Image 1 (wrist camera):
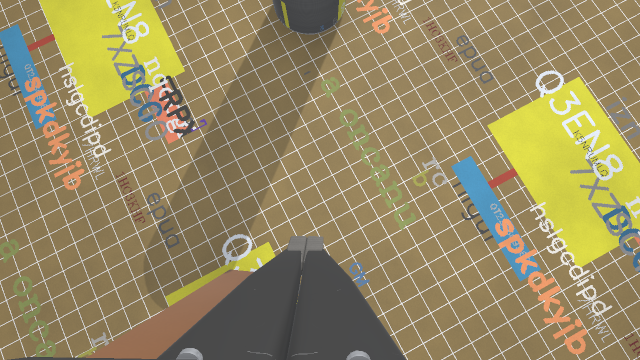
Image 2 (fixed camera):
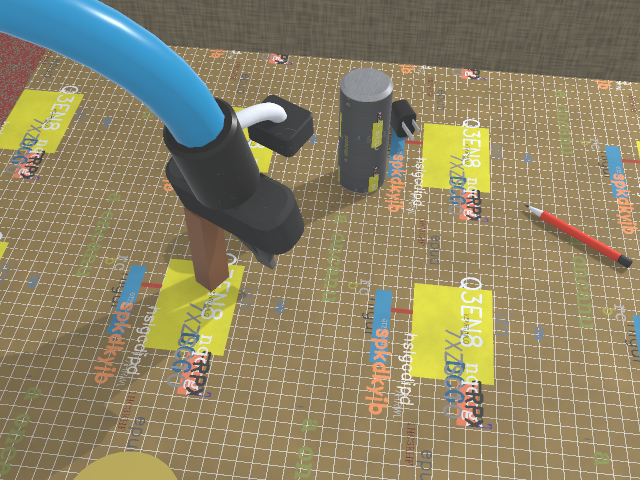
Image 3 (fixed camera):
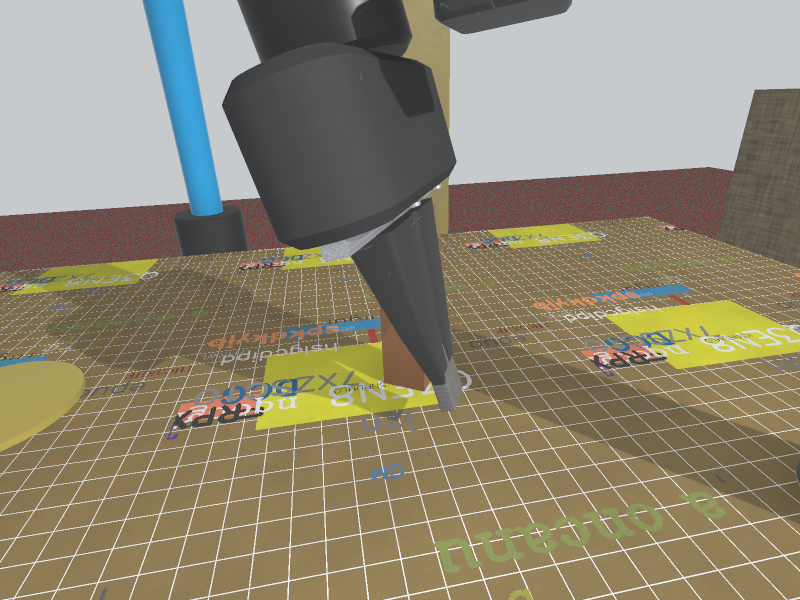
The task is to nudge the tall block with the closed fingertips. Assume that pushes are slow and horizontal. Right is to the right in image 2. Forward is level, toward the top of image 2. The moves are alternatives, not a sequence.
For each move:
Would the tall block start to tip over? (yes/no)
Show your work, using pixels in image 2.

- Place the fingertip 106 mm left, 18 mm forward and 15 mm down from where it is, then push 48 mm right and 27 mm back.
Center of mass: [207, 244]
Path: [163, 258] to [208, 279]
The push is 6 mm up, and the edge of the base is 13 mm past the center of mass.
Tipping takes table friction over about 2.2, and most tables have less.
Answer: no

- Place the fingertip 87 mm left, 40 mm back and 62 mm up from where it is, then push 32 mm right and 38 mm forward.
Center of mass: [207, 244]
Path: [164, 251] to [203, 220]
The push is 83 mm up, and the edge of the base is 13 mm past the center of mass.
Tipping takes table friction over about 0.2, and most tables have more.
Answer: yes

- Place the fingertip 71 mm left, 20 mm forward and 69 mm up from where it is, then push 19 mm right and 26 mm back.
Center of mass: [207, 244]
Path: [188, 198] to [205, 218]
The push is 90 mm up, and the edge of the base is 12 mm past the center of mass.
Tipping takes table friction over about 0.1, and most tables have more.
Answer: yes
